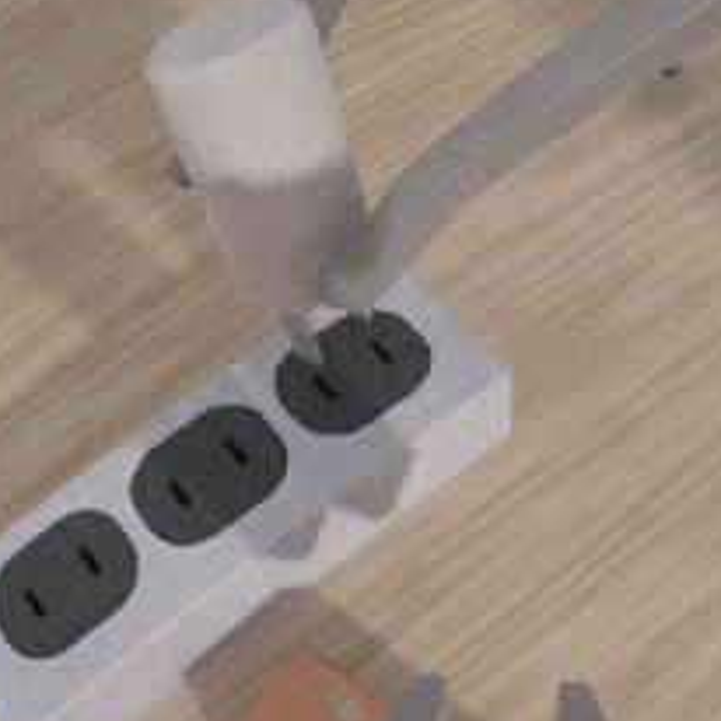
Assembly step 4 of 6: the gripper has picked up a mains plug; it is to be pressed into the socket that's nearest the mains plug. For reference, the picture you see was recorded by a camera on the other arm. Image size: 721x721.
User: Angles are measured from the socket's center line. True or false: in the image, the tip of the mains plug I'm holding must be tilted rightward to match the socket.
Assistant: False
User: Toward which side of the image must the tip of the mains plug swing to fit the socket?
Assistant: Left
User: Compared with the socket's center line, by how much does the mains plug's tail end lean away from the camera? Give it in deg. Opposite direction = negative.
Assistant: 10
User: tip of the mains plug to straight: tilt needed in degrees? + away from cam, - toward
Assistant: +10°
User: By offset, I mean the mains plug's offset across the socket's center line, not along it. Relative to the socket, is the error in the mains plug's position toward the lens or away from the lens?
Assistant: Away from the lens
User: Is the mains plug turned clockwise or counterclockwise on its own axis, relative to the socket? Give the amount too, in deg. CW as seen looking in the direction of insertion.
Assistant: 12° counterclockwise
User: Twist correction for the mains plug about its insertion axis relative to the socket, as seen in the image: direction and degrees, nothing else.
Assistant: clockwise 12°
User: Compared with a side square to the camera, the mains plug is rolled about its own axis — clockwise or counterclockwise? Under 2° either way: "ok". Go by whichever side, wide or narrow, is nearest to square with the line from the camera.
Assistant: counterclockwise
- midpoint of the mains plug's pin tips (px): [334, 336]
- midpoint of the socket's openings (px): [352, 369]
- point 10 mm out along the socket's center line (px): [344, 337]
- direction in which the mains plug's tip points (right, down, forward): [0.14, 0.52, 0.84]
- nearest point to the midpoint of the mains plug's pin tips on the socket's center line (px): [346, 345]
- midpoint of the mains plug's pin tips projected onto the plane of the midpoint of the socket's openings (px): [340, 359]
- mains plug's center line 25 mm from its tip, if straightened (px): [311, 245]
